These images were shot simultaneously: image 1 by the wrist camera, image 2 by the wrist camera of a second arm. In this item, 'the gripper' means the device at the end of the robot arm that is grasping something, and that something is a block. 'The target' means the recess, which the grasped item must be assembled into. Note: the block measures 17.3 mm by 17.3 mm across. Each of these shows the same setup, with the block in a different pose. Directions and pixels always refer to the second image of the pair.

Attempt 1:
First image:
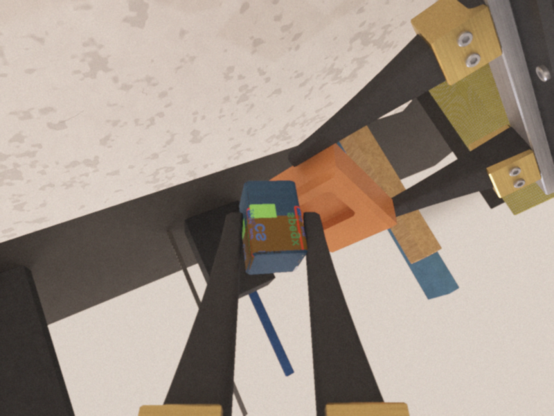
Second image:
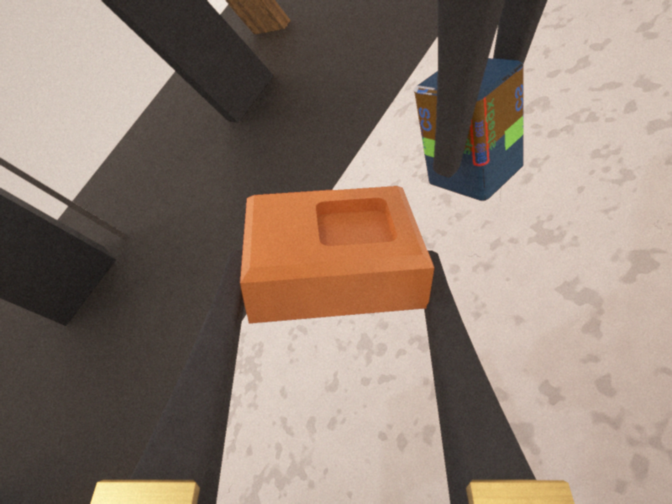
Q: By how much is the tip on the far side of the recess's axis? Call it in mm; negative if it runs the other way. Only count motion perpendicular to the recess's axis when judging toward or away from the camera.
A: 11.2

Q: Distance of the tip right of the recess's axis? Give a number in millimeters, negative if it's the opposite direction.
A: 28.4

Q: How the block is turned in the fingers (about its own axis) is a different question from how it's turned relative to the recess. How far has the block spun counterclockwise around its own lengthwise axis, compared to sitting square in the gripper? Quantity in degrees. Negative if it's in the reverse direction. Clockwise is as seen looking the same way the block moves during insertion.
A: -11

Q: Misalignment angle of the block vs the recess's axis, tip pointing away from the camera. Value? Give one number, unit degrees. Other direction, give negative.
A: 4
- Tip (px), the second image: (475, 175)

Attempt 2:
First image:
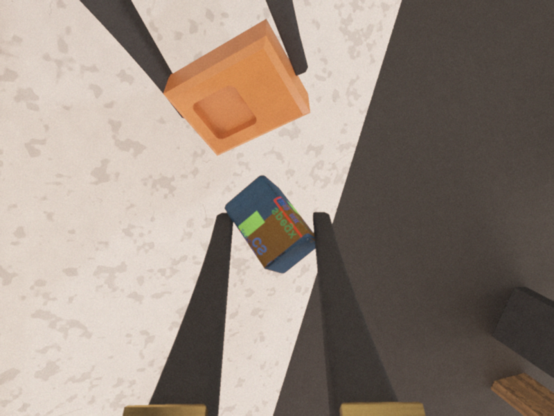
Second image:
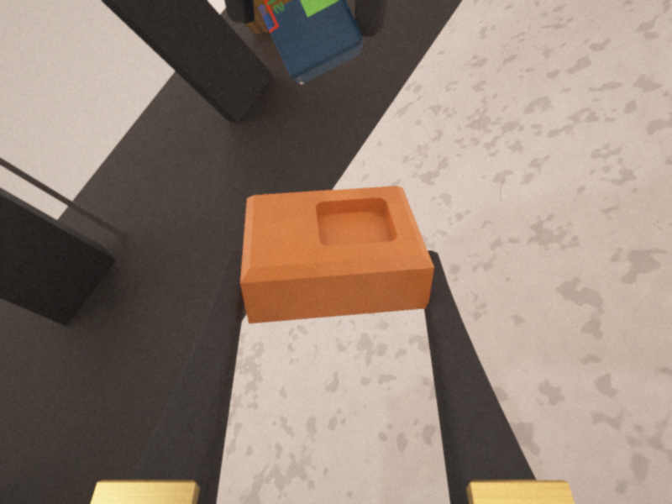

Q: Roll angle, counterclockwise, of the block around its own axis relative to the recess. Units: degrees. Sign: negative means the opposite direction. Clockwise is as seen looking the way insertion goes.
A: -1

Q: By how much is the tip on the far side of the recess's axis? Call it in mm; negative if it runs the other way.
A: 13.9

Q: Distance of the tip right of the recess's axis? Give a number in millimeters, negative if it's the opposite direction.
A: -5.9

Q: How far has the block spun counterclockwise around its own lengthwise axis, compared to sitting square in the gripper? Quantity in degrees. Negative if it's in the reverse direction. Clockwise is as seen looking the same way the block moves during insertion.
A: 25

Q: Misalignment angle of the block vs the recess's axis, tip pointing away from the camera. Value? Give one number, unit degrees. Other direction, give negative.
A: -25
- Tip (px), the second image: (329, 66)

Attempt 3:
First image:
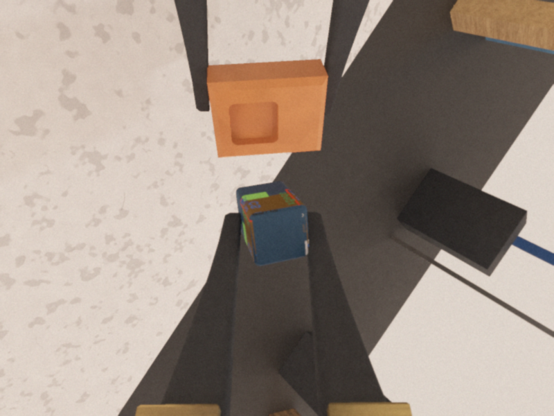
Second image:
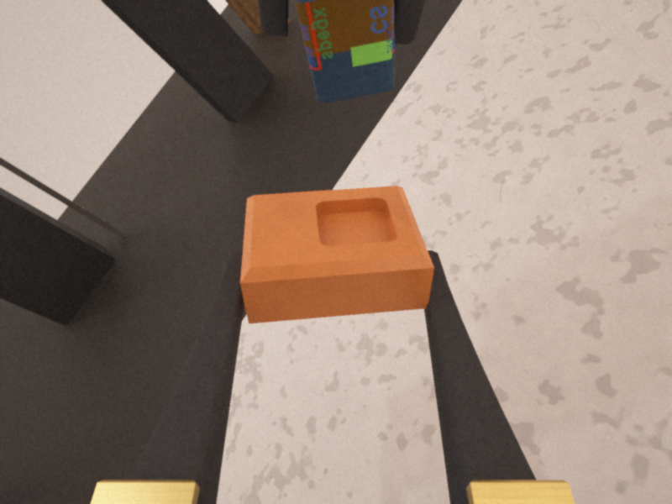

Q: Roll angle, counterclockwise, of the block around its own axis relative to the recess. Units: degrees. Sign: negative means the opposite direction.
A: 0

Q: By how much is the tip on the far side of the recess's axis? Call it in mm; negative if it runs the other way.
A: 12.1

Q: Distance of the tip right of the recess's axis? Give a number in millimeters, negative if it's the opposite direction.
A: -1.2

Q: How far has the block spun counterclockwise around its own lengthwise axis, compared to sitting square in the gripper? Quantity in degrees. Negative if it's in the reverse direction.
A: 5

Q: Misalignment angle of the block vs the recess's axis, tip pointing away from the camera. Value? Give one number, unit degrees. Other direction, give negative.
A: 26
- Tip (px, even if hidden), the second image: (351, 70)

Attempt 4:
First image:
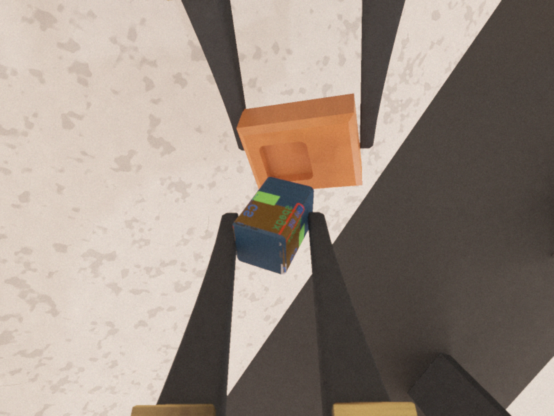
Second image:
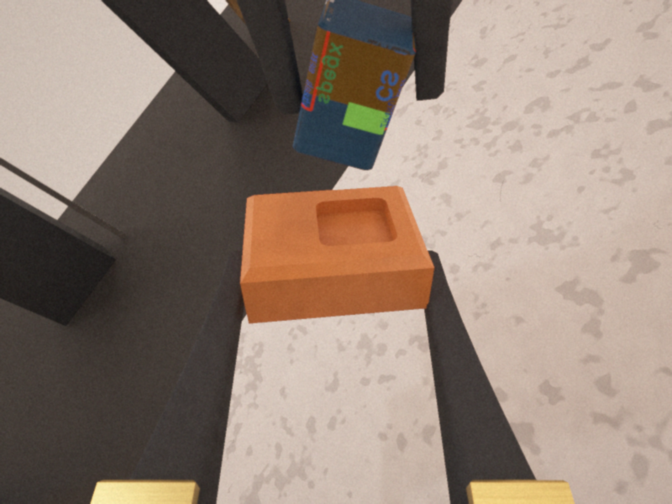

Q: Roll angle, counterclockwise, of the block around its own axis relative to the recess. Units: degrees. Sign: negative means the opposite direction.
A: -11

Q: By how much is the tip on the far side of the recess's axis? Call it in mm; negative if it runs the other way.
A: -1.6

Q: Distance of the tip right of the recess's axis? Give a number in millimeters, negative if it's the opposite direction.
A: -4.4

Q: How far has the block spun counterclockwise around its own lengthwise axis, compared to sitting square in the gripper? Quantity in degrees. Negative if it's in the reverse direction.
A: 1

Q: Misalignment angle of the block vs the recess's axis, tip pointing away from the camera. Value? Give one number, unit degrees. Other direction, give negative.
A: 6
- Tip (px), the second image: (336, 141)

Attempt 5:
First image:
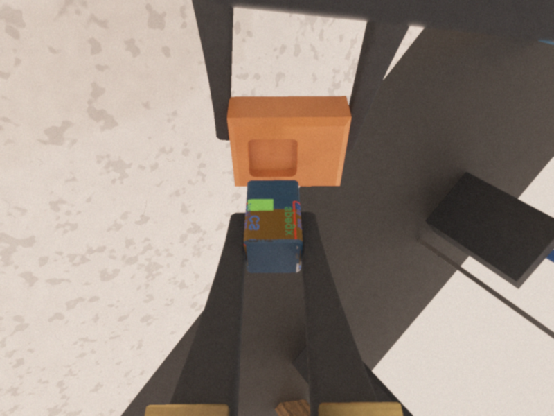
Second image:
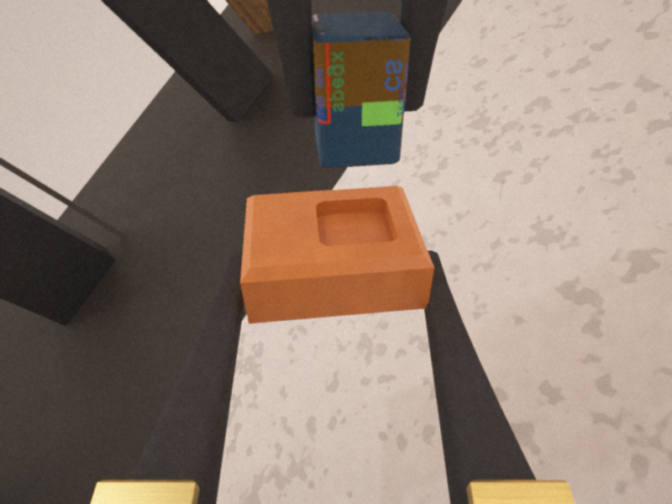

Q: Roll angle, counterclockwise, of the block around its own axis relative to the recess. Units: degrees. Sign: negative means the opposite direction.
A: 0

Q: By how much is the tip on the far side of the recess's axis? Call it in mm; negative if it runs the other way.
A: 0.0

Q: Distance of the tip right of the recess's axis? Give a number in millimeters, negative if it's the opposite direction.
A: 0.0

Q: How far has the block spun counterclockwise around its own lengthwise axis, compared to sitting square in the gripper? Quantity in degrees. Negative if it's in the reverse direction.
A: 0

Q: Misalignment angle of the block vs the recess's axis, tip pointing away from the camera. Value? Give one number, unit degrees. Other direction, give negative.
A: 0
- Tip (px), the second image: (355, 148)
